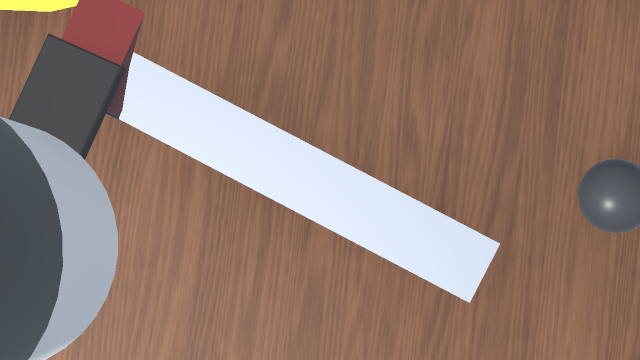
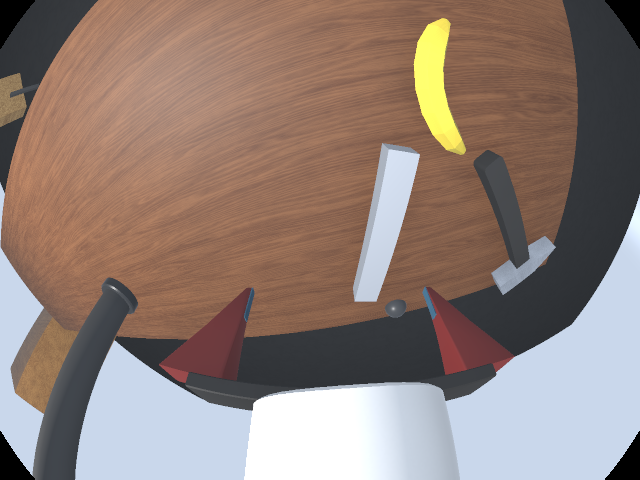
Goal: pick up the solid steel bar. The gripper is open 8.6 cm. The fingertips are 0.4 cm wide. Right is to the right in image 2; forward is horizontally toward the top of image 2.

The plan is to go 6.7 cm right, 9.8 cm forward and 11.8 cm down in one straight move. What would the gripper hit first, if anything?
Nothing
